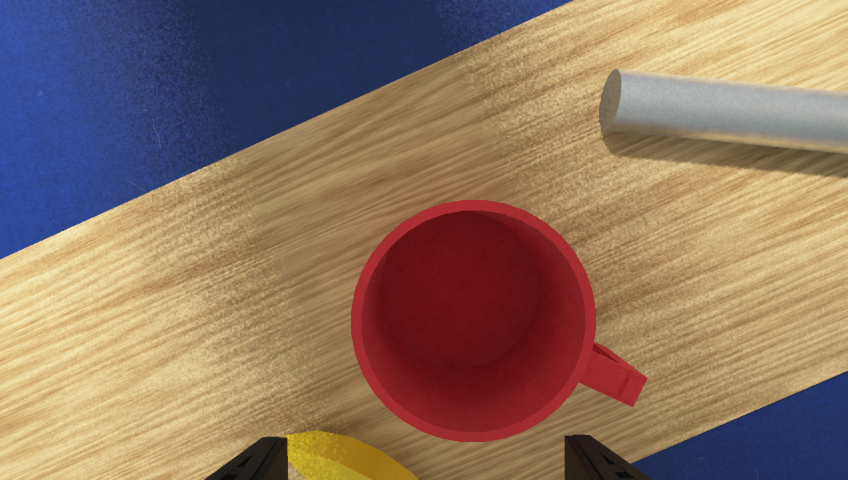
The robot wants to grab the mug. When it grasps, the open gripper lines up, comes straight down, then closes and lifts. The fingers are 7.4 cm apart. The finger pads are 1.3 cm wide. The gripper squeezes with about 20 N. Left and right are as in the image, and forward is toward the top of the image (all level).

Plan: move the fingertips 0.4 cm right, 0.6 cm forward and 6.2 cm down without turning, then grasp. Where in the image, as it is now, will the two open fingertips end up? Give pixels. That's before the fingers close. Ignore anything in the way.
(340, 368) and (530, 367)

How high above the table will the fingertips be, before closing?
4.8 cm

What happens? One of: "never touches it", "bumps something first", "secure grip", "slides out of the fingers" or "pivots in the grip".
bumps something first

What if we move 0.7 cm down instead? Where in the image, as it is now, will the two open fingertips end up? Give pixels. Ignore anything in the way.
(295, 447) and (556, 446)

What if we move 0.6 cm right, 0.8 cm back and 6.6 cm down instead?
(347, 399) and (533, 398)

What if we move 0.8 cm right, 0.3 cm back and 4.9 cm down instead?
(345, 402) and (548, 401)

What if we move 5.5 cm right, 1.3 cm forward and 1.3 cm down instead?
(486, 395) and (740, 394)

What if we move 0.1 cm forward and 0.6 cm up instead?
(282, 468) and (570, 466)

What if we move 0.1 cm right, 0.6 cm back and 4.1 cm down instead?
(323, 419) and (535, 417)
